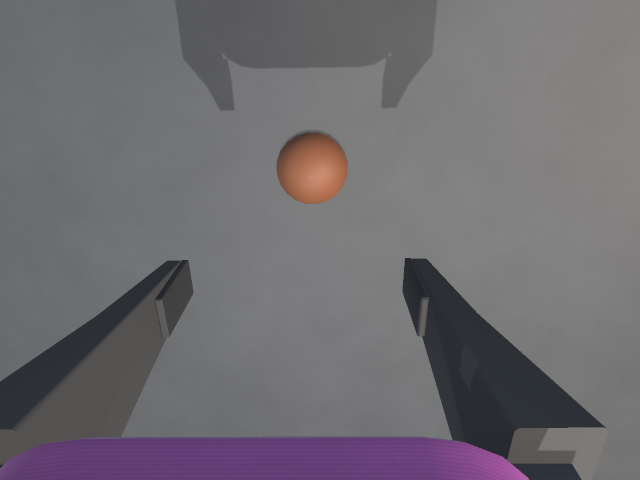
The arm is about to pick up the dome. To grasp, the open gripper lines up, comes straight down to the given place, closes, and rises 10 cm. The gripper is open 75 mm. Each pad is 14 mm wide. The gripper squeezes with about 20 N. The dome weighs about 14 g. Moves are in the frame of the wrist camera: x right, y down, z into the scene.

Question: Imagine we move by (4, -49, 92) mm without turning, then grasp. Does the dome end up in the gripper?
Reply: No

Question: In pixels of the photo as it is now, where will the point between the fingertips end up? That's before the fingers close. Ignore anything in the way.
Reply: (312, 177)
